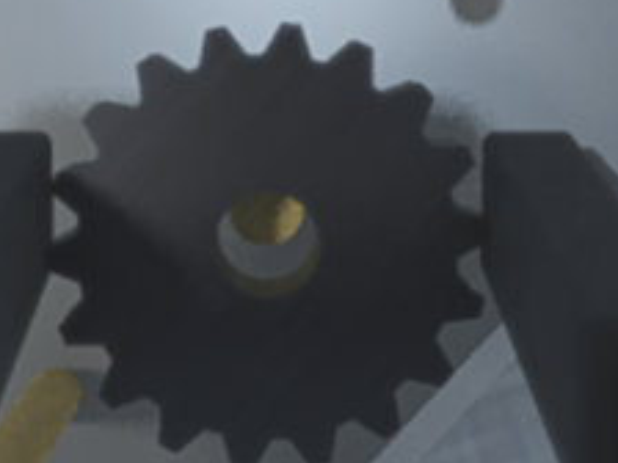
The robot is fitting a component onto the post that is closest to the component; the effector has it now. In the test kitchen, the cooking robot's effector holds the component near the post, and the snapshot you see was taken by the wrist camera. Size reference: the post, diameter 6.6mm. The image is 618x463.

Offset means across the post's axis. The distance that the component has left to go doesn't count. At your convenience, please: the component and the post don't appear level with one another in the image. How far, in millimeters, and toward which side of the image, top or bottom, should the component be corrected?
Toward the top, 1.5 mm
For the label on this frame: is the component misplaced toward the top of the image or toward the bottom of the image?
Bottom
